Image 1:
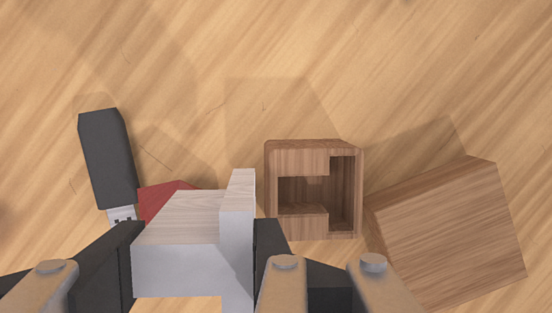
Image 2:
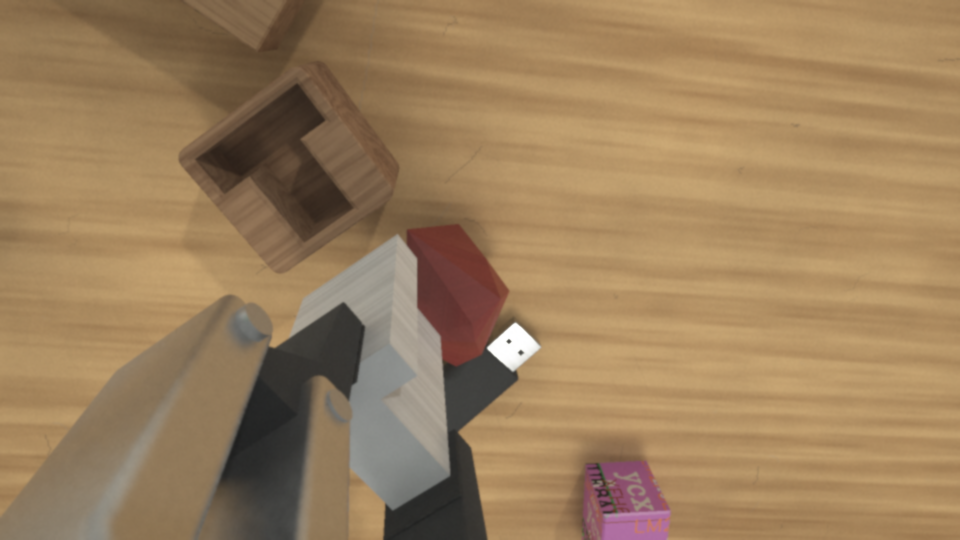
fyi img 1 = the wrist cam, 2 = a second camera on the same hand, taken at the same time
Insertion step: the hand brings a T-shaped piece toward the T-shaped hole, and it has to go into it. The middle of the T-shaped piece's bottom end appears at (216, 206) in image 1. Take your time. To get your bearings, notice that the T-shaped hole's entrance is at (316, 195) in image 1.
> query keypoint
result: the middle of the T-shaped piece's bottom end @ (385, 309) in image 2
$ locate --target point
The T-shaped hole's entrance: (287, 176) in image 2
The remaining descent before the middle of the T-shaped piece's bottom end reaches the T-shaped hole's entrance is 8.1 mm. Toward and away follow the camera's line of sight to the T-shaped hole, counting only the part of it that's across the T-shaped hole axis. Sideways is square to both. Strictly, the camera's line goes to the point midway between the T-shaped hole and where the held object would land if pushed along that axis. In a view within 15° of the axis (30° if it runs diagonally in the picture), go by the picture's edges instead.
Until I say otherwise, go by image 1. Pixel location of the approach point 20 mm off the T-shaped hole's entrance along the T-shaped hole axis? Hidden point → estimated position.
(329, 211)
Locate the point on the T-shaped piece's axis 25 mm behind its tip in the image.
(207, 231)
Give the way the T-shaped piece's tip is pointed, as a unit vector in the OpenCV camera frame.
[-0.03, -0.15, 0.99]
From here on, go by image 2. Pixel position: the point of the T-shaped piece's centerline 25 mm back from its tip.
(380, 364)
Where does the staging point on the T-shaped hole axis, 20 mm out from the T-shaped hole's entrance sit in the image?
(266, 196)
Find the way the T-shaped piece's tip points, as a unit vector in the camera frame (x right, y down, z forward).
[-0.09, -0.39, 0.92]
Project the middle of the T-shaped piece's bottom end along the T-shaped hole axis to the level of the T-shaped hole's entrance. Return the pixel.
(388, 296)
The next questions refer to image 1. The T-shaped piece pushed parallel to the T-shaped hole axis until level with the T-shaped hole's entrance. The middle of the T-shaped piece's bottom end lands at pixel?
(217, 200)
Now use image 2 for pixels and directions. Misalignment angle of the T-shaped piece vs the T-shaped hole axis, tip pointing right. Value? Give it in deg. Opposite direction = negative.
-3
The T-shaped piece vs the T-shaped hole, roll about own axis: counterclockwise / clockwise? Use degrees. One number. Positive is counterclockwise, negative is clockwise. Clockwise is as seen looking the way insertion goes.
0
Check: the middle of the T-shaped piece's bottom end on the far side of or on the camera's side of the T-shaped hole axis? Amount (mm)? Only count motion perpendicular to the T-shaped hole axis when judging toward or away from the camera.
18 mm to the far side
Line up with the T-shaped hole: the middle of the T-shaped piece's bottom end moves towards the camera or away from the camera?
towards
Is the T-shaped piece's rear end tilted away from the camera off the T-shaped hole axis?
yes
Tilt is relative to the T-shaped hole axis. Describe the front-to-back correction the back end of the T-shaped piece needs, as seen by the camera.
Leaning toward the camera
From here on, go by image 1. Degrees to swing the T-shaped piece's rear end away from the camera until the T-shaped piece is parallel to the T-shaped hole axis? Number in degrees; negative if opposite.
1
